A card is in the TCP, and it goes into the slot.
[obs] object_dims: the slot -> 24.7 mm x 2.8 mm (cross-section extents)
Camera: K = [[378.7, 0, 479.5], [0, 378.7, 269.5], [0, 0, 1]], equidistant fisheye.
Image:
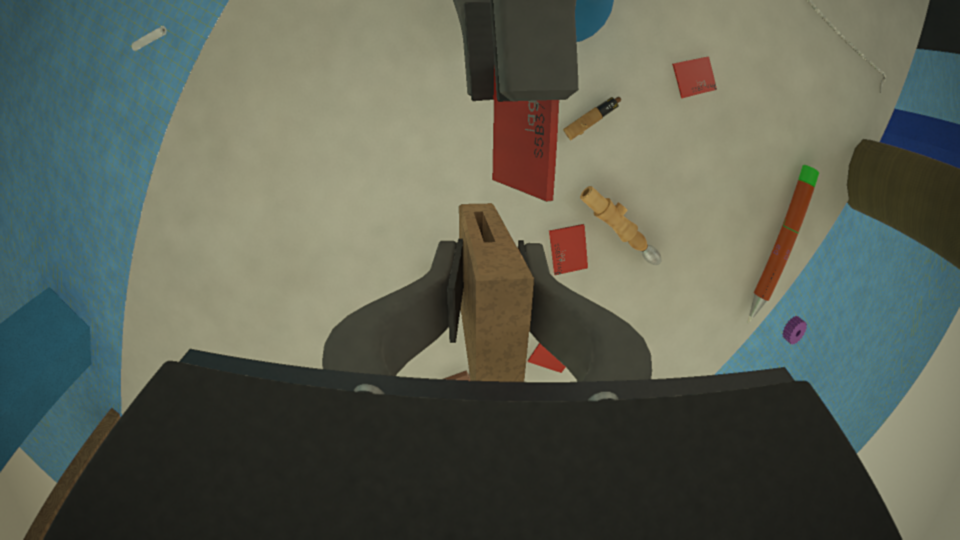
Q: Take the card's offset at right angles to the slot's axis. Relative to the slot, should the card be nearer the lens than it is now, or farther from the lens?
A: Farther
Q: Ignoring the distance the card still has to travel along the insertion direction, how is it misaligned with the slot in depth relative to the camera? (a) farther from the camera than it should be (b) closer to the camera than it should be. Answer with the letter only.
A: b
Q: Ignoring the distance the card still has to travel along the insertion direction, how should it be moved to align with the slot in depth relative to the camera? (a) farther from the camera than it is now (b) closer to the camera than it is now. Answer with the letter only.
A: a
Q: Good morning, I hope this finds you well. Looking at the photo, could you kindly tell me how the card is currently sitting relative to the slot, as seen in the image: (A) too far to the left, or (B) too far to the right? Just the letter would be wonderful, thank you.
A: B
